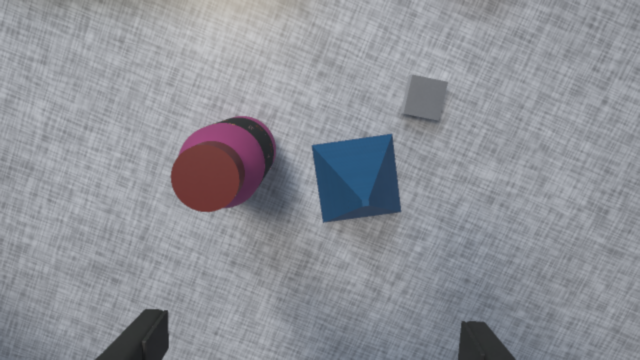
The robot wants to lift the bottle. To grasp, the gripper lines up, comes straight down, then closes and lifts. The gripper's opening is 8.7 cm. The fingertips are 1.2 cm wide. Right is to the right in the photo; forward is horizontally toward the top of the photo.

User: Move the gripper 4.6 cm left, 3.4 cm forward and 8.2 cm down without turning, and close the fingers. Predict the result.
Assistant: It's held firmly, and lifts cleanly.

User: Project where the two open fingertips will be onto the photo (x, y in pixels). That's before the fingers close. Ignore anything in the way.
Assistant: (118, 171) and (311, 178)
